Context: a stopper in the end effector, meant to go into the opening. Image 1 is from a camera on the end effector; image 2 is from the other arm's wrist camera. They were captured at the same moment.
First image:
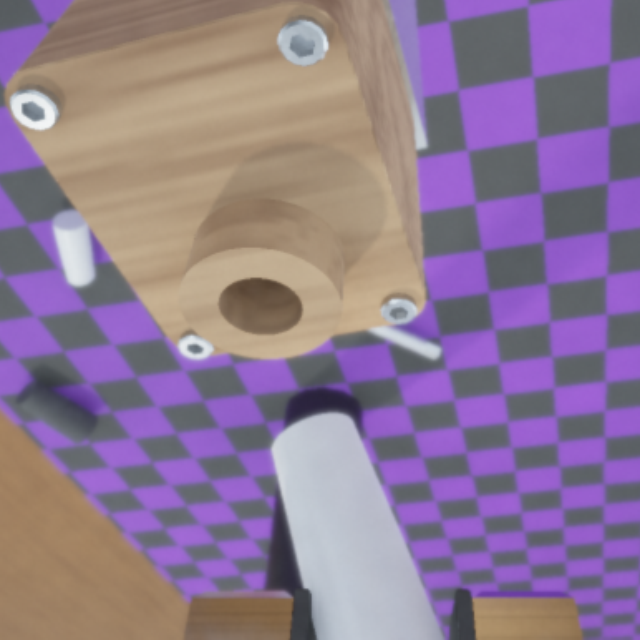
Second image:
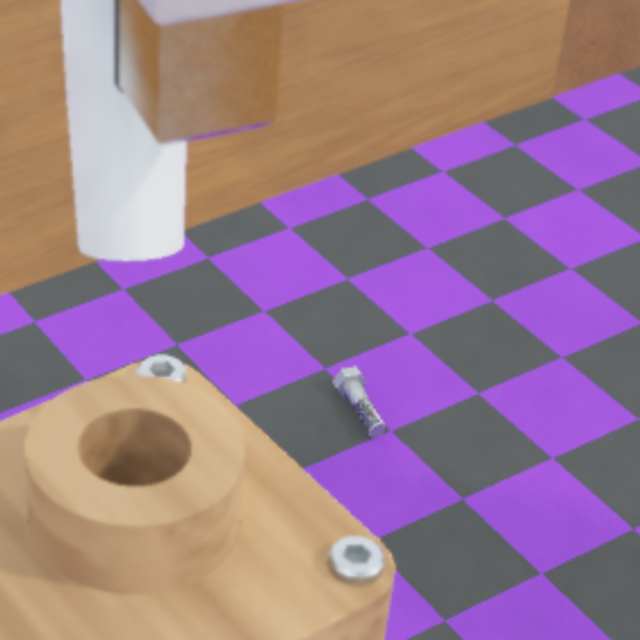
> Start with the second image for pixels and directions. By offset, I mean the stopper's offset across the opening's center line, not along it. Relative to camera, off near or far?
Far
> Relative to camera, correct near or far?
Near
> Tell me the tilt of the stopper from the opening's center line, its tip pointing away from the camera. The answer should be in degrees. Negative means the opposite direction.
-21
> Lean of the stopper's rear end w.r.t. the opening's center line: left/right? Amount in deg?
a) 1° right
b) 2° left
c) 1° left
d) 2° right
b
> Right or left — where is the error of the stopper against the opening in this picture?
Left
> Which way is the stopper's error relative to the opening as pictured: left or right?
Left
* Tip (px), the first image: (313, 438)
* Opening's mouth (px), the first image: (260, 307)
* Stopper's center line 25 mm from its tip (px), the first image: (372, 615)
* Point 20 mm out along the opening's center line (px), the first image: (243, 409)
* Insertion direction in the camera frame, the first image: [0.00, -0.67, 0.74]
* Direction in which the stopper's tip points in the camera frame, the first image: [-0.35, -0.69, 0.63]
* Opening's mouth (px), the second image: (134, 446)
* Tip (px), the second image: (131, 246)
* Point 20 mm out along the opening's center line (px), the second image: (135, 320)
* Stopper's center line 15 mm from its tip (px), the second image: (127, 121)
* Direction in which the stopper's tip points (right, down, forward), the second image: [0.04, 0.94, 0.34]
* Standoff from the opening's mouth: 22.7 mm
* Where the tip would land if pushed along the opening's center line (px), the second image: (130, 389)
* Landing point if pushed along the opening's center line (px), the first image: (323, 319)
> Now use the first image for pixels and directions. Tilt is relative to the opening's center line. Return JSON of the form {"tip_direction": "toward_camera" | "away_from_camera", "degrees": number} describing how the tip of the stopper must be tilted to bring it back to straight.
{"tip_direction": "away_from_camera", "degrees": 2}
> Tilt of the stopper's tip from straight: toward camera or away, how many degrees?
Toward, 2°
